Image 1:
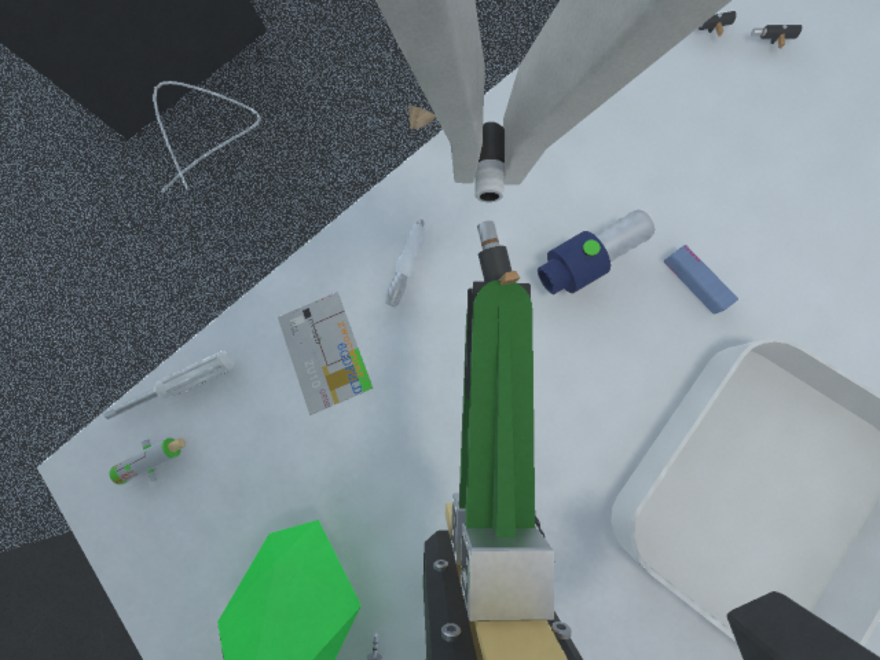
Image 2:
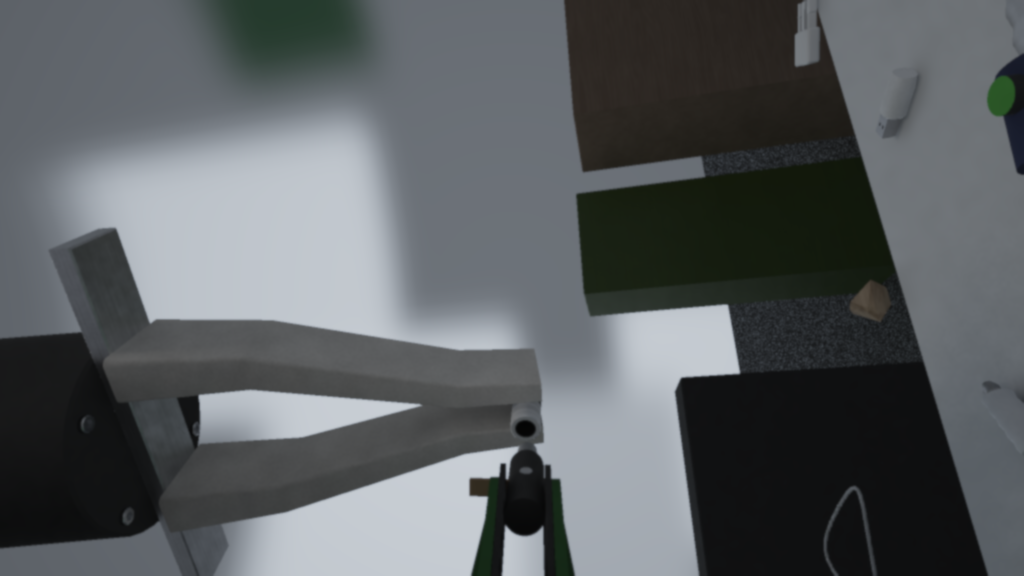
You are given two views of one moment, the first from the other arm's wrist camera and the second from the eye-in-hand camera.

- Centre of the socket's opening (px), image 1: x=489, y=196
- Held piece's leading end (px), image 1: x=485, y=223
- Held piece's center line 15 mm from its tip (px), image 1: x=496, y=268
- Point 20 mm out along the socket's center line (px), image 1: x=488, y=256
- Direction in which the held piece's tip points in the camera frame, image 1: [-0.22, -0.97, 0.09]
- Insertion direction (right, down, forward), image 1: [0.03, -0.99, 0.11]
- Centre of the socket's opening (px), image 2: x=525, y=428
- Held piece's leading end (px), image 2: x=527, y=450
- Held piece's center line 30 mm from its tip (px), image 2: x=524, y=506
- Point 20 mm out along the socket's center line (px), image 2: x=523, y=474
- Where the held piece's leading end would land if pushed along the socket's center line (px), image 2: x=528, y=431
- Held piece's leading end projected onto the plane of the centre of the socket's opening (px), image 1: x=485, y=197
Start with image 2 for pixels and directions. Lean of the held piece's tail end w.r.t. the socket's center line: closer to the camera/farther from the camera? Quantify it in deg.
Closer, 14°
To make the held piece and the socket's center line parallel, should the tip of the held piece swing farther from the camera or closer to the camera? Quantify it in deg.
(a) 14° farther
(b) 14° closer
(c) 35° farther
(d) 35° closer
b
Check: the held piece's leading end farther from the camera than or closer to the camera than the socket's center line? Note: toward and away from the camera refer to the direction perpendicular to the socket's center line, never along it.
Farther
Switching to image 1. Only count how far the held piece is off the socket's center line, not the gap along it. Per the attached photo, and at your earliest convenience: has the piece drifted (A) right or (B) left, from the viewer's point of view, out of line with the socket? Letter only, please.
B
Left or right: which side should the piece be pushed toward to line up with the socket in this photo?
right
